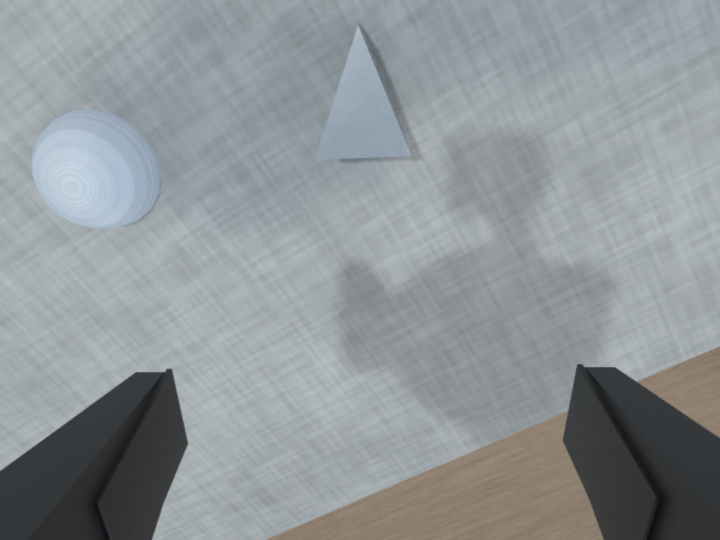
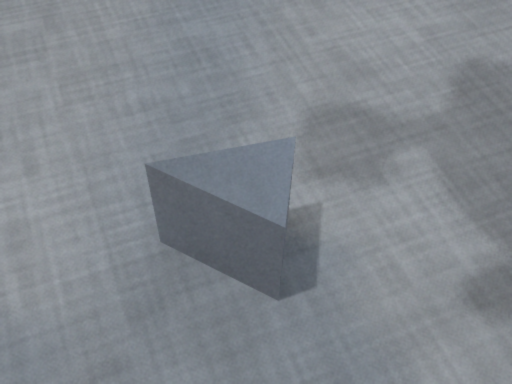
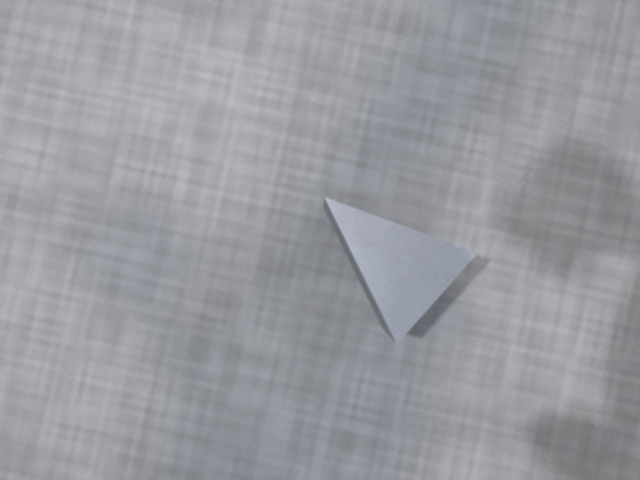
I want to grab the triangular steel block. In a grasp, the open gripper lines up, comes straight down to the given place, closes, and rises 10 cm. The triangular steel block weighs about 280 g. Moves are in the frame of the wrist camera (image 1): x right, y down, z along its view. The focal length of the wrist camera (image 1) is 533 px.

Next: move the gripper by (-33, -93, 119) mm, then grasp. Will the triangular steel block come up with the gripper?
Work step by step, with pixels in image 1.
Open fingertips: (198, 103) and (372, 99)
Their height above the table: 19 mm
Way in: a finger hits the triangular steel block at (375, 84).
Answer: No

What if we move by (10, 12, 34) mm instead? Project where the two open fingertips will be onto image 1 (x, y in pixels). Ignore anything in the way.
(267, 421) and (555, 419)

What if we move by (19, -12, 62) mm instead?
(313, 312) and (552, 309)

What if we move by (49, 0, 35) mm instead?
(423, 371) and (711, 367)

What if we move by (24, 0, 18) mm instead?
(318, 386) and (648, 382)
